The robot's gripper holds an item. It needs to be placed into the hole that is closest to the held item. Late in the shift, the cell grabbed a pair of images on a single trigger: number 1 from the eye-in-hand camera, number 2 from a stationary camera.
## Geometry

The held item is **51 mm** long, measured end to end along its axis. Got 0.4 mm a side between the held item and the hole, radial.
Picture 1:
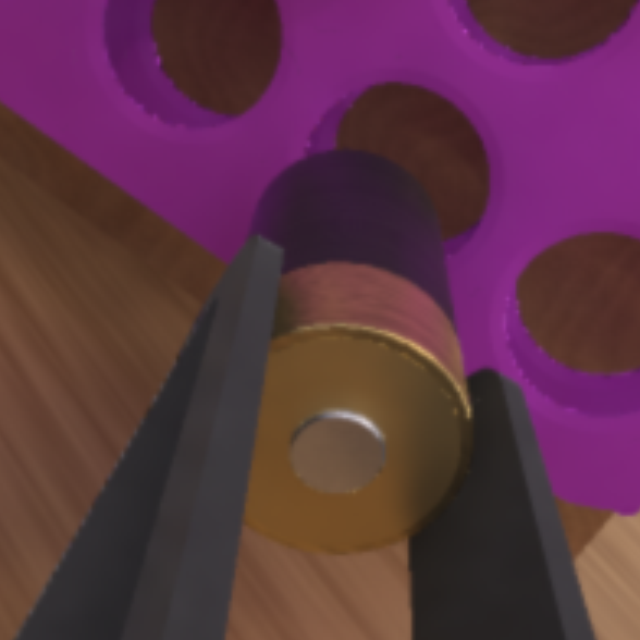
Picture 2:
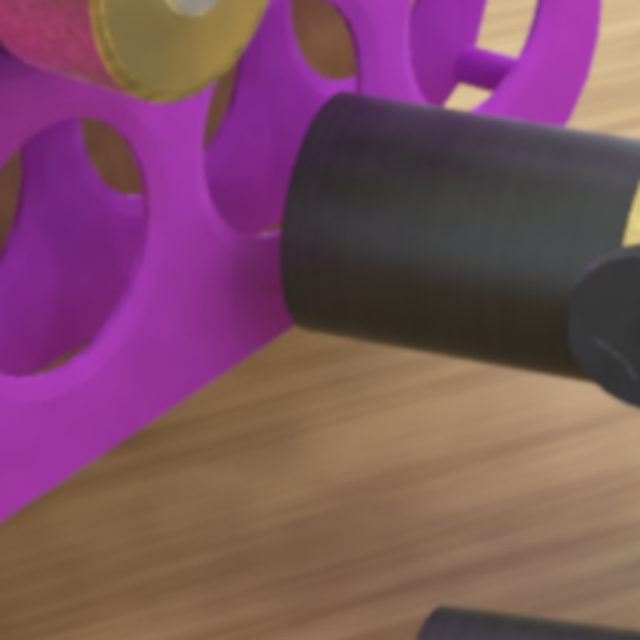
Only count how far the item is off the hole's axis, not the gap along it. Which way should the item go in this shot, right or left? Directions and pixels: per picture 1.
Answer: It should go right.
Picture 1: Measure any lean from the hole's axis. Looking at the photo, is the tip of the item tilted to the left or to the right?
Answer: To the left.
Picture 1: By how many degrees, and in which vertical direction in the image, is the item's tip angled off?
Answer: 11° up
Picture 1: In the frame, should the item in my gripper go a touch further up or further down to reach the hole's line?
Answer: up
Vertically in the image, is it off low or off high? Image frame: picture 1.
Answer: Low
